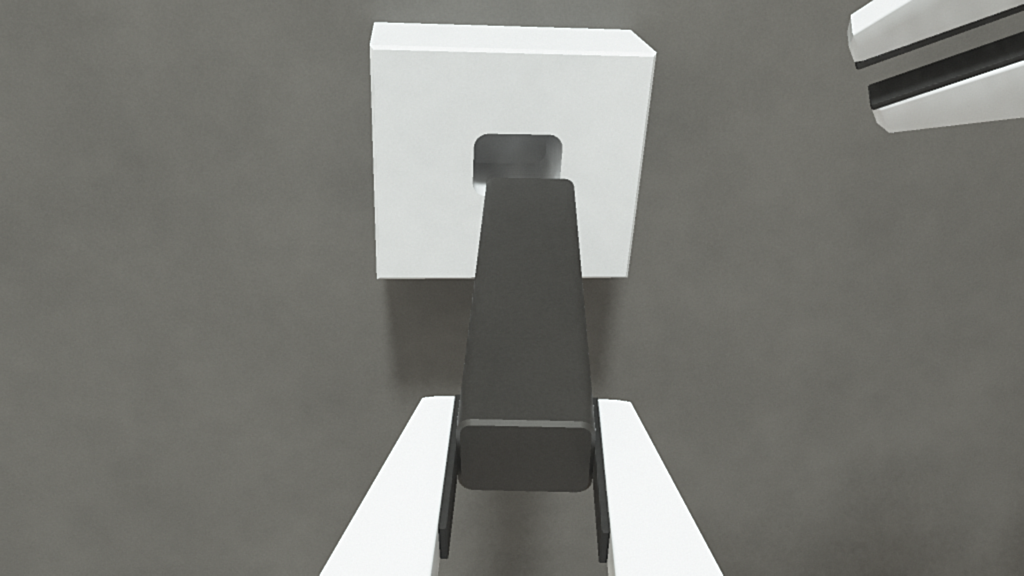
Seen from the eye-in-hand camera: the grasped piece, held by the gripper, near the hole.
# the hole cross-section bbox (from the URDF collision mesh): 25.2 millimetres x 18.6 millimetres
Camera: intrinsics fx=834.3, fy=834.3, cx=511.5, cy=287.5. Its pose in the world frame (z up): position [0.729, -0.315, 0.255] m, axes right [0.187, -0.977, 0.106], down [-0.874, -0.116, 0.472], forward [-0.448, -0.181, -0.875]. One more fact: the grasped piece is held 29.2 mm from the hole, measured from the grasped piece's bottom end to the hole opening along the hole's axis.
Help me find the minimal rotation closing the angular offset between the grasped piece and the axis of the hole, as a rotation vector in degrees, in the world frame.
[7, 5, 0]
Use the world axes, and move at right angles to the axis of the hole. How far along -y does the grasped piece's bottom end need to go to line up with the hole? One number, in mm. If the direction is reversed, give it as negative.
0.1
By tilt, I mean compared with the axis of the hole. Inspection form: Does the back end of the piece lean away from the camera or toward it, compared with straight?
The back end leans 2° away from the camera.
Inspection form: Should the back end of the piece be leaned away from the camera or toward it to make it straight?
The back end should be leaned 2° toward the camera.
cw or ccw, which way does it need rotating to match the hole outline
cw
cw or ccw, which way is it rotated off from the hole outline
ccw
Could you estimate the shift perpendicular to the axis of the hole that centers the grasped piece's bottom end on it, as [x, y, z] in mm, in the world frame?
[-0.1, -0.1, 0.0]
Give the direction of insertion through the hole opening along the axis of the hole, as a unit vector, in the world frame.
[0.00, 0.00, -1.00]
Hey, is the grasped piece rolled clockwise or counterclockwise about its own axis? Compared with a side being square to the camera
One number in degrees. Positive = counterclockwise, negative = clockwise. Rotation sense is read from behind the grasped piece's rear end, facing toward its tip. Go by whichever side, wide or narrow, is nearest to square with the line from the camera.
0
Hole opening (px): (517, 165)
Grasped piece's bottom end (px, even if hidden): (529, 205)
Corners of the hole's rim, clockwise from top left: (473, 133), (563, 134), (558, 196), (472, 196)
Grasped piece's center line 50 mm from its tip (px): (527, 315)
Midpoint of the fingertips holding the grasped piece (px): (526, 410)
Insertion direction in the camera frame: [-0.11, -0.47, 0.88]
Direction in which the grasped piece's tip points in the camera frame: [0.03, -0.53, 0.85]
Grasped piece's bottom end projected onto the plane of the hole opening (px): (517, 165)
